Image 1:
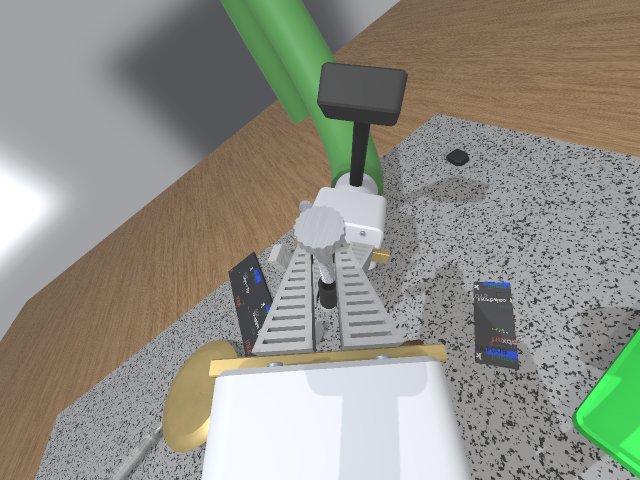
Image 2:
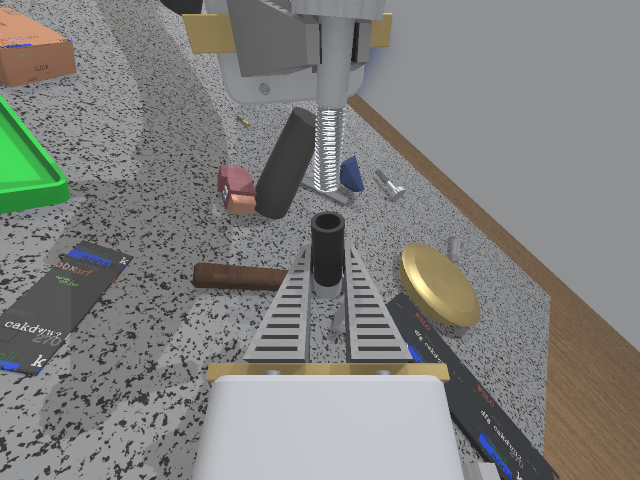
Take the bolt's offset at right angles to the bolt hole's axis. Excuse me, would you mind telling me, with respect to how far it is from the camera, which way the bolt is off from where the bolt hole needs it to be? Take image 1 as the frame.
Too near the camera
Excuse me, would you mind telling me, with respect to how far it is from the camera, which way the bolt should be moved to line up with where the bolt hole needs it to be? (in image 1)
Farther from the camera
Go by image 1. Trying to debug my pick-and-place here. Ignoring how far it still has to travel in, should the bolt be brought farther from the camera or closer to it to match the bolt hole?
Farther
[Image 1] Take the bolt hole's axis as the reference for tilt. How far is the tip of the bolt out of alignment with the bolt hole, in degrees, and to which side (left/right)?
4 degrees, right
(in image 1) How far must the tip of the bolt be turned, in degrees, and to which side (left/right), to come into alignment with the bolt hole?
4 degrees, left
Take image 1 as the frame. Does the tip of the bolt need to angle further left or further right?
Further left
